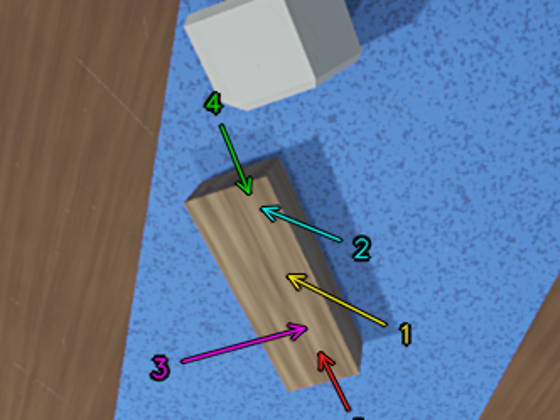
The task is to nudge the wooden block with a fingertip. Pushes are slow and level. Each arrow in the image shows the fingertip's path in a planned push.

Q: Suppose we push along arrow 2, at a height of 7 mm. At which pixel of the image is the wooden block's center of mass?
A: (283, 280)

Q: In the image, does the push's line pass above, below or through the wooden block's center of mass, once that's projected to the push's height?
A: Above it

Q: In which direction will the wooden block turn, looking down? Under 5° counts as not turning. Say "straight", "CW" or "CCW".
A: CCW
